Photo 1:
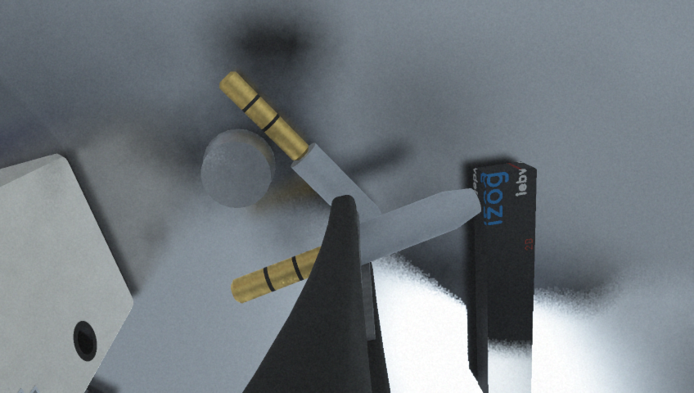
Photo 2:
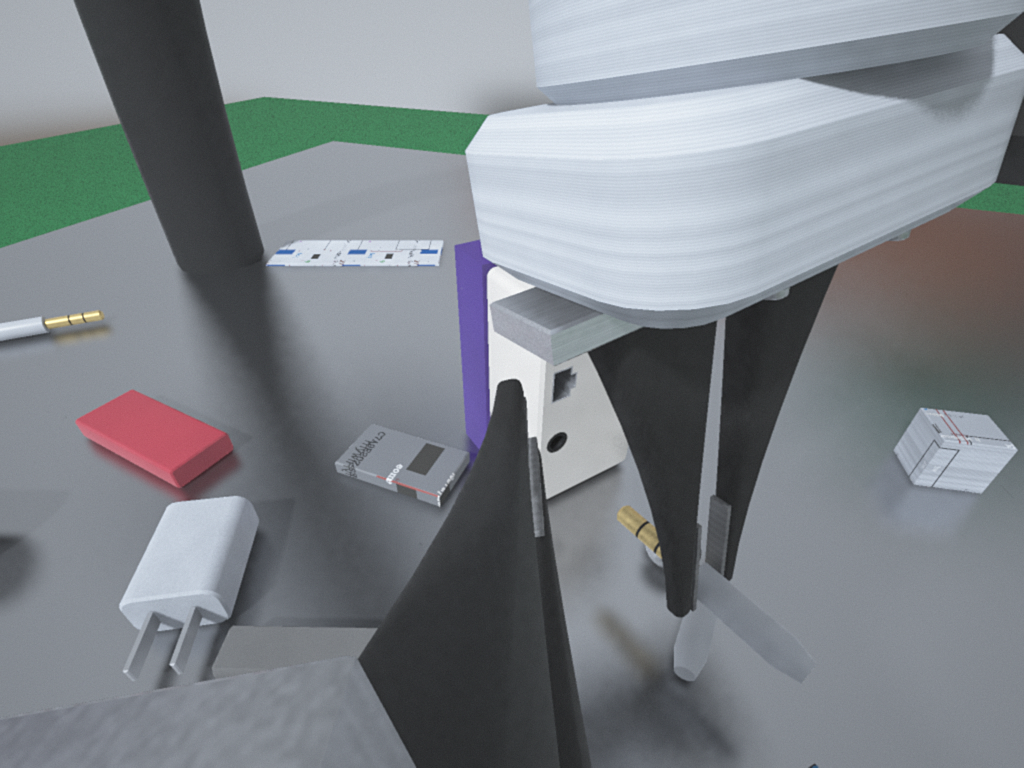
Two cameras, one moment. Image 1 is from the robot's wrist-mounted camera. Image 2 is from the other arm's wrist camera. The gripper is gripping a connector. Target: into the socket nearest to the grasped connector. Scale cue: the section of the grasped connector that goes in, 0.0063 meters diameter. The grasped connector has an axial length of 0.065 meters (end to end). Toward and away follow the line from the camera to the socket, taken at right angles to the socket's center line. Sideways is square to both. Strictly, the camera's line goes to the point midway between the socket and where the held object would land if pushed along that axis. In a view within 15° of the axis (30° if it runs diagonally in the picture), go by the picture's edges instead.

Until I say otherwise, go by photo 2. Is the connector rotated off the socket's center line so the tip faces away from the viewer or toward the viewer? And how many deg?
toward, 2.7 degrees
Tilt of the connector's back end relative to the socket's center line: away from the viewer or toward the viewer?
away
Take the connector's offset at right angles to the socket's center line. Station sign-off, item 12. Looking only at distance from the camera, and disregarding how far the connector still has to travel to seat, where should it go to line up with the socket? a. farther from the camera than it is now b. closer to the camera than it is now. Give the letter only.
b
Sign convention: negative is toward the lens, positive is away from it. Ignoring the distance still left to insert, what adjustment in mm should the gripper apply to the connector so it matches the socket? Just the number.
-2
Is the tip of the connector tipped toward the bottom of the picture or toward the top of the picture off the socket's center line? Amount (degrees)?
down, 4.1 degrees
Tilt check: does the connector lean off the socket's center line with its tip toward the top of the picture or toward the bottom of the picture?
down
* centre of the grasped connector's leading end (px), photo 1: [234, 292]
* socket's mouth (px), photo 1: [85, 340]
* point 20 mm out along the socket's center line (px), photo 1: [166, 316]
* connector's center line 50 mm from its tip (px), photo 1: [420, 221]
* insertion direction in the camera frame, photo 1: [-0.96, 0.28, -0.05]
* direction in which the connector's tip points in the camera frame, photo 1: [-0.93, 0.36, -0.02]
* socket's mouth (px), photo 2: [557, 442]
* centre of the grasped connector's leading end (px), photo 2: [621, 511]
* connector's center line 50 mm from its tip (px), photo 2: [756, 628]
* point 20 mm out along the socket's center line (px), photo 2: [590, 475]
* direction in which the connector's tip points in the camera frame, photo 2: [-0.60, -0.49, 0.63]
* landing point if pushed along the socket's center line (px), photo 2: [556, 446]
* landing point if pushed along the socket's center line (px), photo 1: [88, 336]
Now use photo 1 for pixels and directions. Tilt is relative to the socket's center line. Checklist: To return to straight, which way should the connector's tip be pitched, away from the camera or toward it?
The tip should be pitched 2.2° toward the camera.
